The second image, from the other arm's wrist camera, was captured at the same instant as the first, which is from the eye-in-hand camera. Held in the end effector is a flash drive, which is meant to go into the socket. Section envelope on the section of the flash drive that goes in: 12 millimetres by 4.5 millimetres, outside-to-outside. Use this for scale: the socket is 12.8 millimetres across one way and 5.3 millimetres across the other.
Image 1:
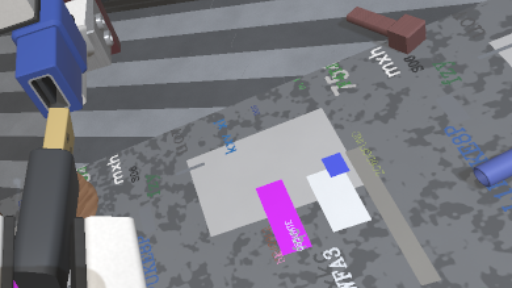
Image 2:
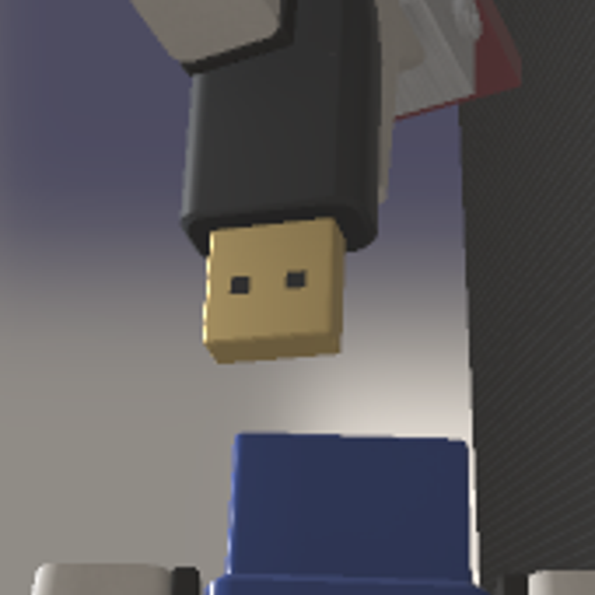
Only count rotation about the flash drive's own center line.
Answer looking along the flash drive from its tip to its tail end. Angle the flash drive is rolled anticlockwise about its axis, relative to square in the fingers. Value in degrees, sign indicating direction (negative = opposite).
-11
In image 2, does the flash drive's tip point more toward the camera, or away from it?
toward
